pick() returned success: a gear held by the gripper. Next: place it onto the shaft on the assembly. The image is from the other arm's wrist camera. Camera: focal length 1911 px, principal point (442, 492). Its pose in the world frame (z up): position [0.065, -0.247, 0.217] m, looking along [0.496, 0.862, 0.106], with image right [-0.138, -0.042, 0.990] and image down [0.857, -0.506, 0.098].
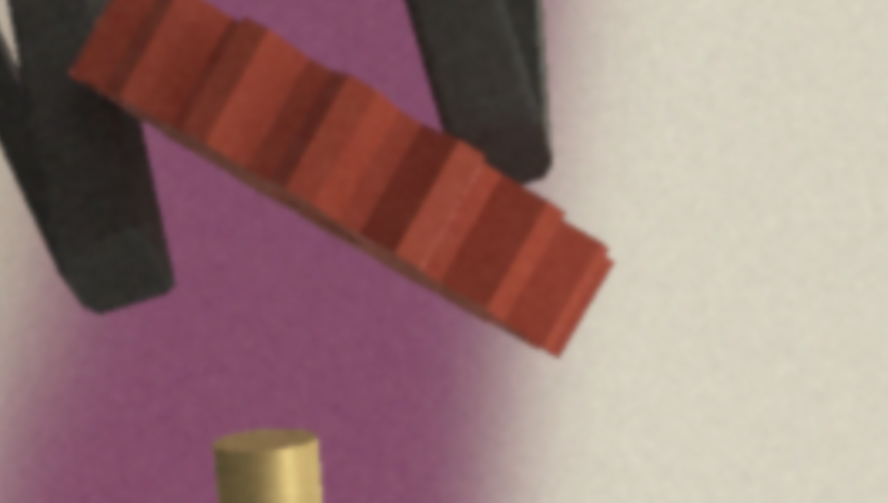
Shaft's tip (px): (265, 440)
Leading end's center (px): (317, 218)
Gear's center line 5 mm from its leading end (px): (355, 150)
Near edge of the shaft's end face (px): (265, 451)
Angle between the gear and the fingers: 52.0°
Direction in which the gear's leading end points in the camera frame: [-0.50, 0.86, 0.06]
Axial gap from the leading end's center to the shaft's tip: 14.8 mm
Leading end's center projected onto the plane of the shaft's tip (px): (333, 443)
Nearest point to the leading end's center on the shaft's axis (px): (247, 219)

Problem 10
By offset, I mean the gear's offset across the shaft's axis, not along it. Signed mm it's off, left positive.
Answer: -4.5 mm

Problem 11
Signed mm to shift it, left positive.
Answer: 4.5 mm

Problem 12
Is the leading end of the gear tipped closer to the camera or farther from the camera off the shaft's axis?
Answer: Closer

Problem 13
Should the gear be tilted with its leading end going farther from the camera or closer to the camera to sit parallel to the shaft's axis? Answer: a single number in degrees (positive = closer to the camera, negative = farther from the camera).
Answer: -7.1

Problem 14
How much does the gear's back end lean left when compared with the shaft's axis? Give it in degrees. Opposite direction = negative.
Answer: -33.9

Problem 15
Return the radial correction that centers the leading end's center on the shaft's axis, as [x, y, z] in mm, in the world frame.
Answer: [1.5, 2.2, -4.5]

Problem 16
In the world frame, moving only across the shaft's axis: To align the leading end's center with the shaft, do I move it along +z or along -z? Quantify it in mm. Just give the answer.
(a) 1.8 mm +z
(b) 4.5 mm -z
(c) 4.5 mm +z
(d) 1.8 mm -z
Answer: b

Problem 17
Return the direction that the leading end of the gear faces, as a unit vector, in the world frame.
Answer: [0.84, -0.36, -0.40]

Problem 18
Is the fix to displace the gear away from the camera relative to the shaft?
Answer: Yes

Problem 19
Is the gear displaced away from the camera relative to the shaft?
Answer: No
